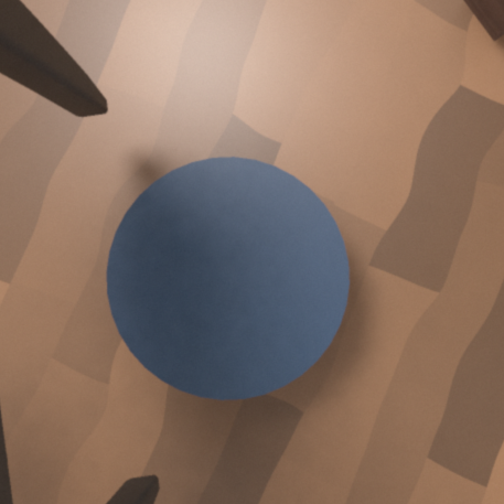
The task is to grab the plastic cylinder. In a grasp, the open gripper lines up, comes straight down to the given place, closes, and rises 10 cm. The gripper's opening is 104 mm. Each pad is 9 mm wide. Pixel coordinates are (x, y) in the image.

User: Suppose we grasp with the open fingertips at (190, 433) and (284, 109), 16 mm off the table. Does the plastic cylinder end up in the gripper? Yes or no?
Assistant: Yes
